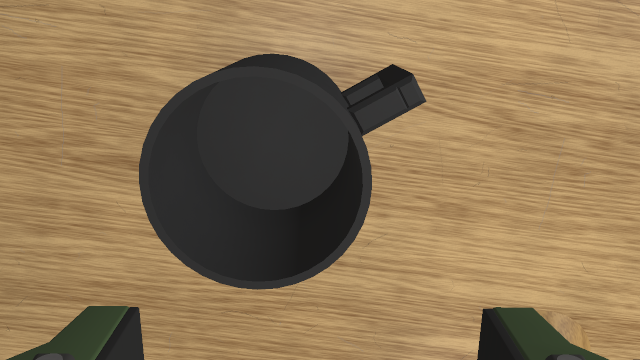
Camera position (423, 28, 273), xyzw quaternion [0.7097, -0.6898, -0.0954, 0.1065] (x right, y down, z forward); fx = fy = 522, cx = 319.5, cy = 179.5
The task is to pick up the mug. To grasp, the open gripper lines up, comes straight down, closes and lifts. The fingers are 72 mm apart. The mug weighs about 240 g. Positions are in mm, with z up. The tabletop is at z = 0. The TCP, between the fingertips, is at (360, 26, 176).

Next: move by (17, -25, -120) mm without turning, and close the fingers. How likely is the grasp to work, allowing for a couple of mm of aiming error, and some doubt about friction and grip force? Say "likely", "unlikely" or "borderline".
likely

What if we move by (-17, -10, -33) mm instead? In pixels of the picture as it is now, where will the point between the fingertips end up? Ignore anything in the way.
(346, 322)

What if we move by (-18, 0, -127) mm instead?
(311, 213)

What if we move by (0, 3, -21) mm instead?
(299, 288)

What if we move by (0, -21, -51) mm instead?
(380, 243)

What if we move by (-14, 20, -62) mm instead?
(251, 265)

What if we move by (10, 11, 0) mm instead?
(261, 293)

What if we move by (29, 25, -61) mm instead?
(232, 140)

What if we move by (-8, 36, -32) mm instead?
(179, 295)
